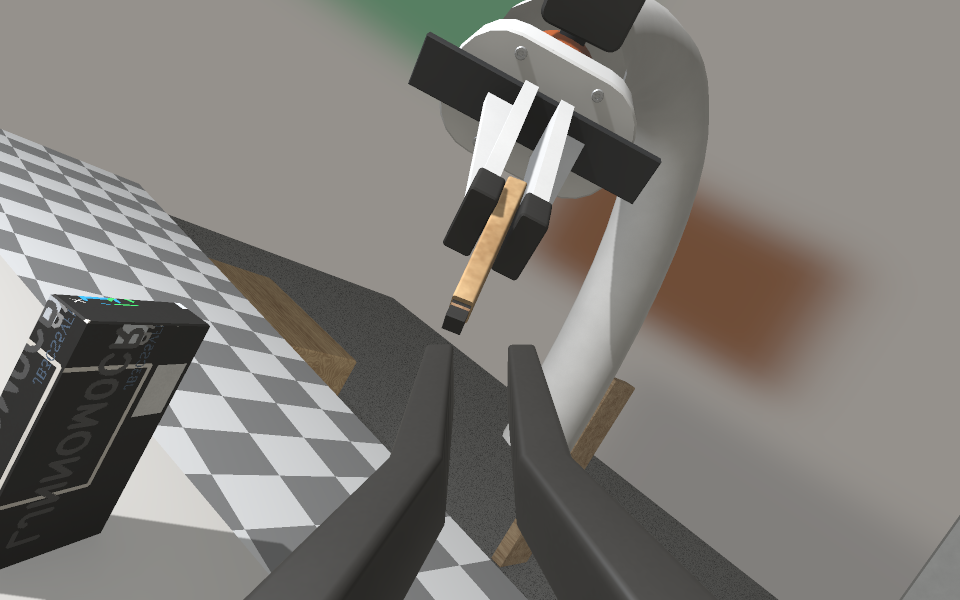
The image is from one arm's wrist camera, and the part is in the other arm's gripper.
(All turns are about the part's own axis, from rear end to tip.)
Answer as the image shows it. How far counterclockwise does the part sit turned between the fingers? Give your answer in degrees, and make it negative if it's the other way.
9
